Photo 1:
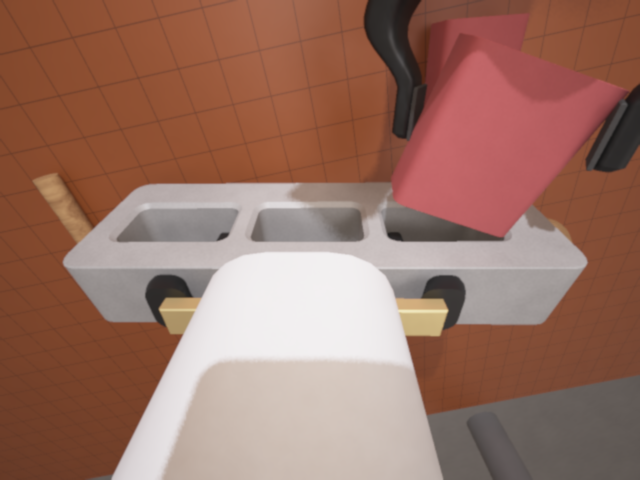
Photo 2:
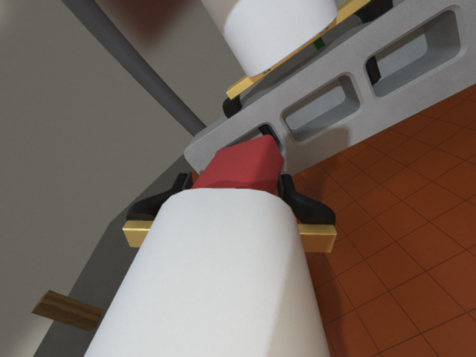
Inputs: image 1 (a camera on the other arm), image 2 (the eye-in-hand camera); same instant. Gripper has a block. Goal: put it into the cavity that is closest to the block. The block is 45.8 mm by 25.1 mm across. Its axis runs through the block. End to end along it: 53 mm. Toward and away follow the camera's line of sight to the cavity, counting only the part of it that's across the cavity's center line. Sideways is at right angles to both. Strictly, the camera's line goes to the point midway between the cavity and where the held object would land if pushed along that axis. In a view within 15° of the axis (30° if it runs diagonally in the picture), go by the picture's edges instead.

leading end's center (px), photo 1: [444, 204]
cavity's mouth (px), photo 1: [439, 219]
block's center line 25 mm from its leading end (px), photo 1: [481, 147]
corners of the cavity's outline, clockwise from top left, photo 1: [380, 203], [483, 203], [511, 238], [389, 238]
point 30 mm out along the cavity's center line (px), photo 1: [459, 150]
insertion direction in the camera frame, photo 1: [0.02, 0.78, 0.62]
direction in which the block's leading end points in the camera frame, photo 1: [-0.27, 0.74, 0.61]
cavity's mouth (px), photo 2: [249, 153]
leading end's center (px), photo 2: [249, 157]
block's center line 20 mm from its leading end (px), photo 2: [240, 173]
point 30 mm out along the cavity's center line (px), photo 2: [248, 173]
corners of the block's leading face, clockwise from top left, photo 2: [215, 151], [271, 132], [285, 164], [231, 177]
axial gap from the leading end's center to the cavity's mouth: 7.6 mm
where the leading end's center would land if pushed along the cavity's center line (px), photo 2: [249, 153]
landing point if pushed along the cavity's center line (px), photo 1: [440, 220]
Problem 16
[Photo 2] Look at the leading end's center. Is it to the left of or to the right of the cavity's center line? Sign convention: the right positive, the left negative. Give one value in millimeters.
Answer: -0.3
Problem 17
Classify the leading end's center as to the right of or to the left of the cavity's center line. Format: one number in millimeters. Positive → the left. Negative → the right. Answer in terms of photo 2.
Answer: +0.3
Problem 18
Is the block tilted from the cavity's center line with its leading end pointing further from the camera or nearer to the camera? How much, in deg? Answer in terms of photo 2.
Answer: 9° nearer
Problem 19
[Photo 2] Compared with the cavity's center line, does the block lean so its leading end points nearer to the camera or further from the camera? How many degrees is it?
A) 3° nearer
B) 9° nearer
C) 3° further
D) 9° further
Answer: B
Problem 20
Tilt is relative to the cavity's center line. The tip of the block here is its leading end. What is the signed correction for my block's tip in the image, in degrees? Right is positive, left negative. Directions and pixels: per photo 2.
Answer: -14°
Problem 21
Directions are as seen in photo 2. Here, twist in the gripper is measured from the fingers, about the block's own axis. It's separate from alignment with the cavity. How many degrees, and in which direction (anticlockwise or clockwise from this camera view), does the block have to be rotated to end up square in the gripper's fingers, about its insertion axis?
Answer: 27°, clockwise
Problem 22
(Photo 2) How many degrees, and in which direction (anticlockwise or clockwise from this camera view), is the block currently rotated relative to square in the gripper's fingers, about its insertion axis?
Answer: 27°, anticlockwise
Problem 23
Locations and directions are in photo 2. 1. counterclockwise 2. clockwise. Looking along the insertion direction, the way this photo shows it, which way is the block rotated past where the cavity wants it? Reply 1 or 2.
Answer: 2
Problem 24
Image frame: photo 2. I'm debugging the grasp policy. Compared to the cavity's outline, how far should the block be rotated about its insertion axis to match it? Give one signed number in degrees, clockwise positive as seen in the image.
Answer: -8°
